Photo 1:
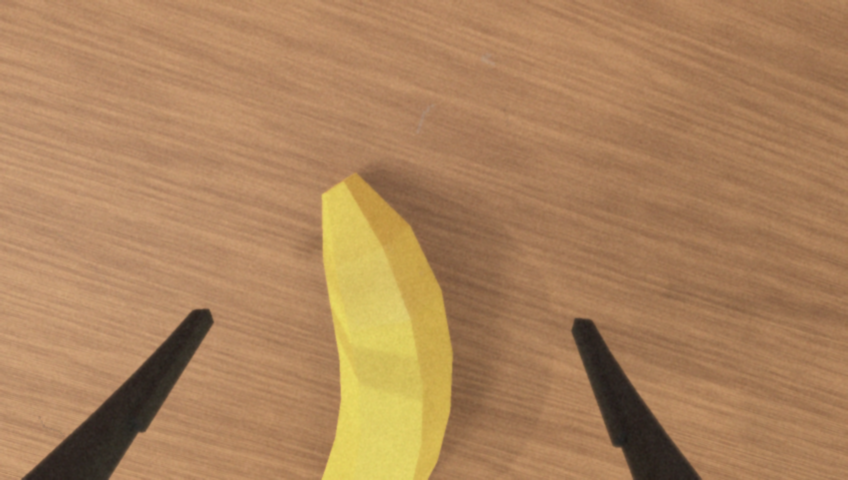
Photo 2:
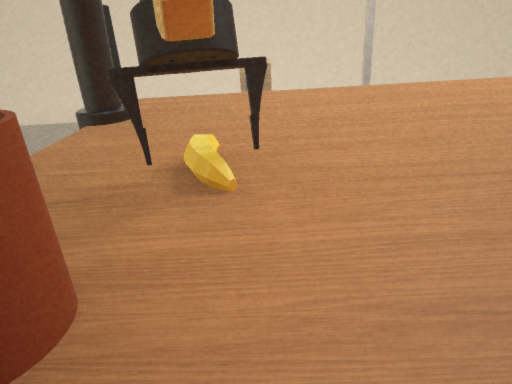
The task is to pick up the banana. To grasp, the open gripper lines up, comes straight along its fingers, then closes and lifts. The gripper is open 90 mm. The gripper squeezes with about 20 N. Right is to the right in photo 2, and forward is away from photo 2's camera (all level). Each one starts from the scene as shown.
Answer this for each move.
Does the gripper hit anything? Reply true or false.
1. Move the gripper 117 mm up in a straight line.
false
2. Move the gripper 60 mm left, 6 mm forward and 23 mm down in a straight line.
true
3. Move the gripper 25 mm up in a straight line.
false
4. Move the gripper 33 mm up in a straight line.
false
